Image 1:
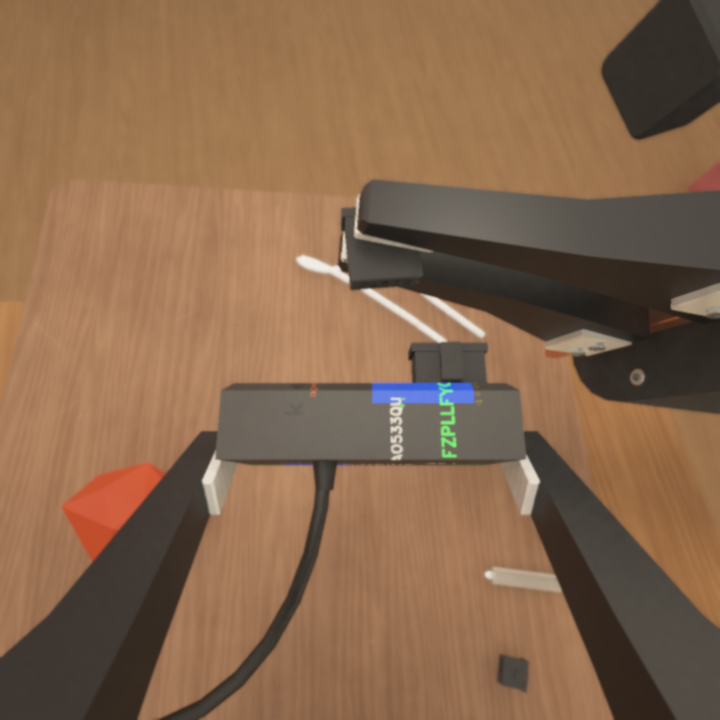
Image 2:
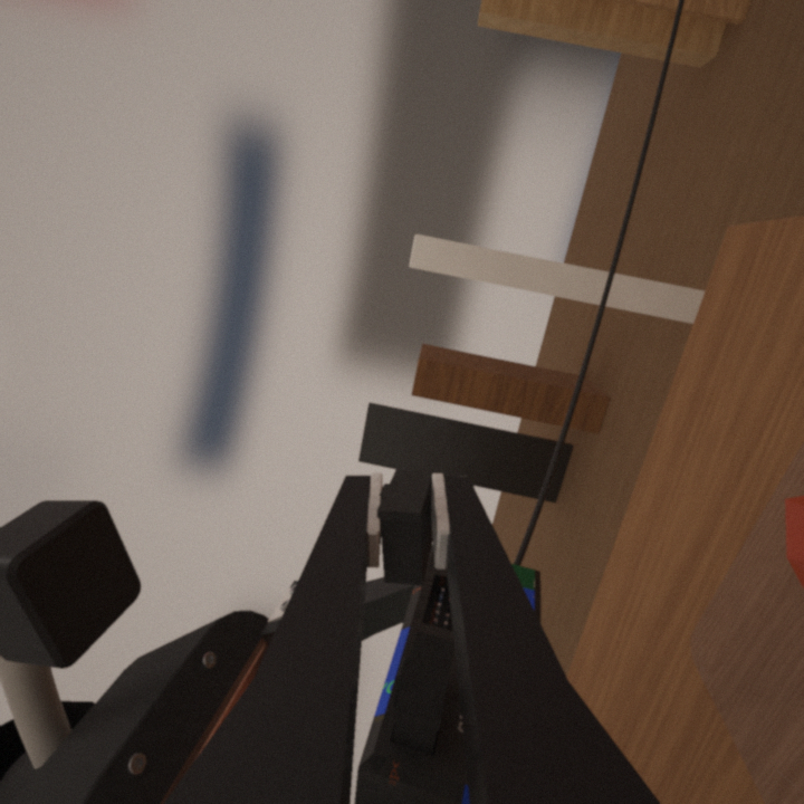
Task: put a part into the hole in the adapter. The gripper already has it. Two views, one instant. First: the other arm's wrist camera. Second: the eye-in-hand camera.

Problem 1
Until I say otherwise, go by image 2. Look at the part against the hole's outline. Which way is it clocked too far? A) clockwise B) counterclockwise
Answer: B

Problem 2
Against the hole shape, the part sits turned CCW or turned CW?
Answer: CCW

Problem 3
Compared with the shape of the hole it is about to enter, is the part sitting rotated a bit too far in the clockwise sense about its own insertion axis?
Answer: No

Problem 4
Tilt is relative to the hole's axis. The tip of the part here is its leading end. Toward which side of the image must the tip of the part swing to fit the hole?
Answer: Left

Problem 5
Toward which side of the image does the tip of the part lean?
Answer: Right

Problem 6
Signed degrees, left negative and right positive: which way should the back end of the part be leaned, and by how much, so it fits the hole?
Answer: +9°

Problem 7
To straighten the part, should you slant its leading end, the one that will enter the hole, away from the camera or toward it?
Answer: away

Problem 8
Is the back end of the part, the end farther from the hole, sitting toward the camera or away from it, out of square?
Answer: Away from it

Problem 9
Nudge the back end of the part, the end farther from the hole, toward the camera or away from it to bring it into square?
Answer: Toward the camera

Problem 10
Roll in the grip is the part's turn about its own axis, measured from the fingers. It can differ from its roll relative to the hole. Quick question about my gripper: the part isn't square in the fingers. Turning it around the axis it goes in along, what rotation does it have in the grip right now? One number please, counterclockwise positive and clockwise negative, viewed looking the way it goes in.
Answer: -11°

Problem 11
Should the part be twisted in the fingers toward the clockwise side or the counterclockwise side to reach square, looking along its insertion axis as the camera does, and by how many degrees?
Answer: the counterclockwise side, 11 degrees

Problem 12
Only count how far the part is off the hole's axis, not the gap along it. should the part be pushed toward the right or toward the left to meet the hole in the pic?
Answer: toward the right

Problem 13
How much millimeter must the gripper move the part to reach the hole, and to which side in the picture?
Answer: 9.1 mm to the right

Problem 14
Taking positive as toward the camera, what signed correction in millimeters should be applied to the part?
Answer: -12.6 mm
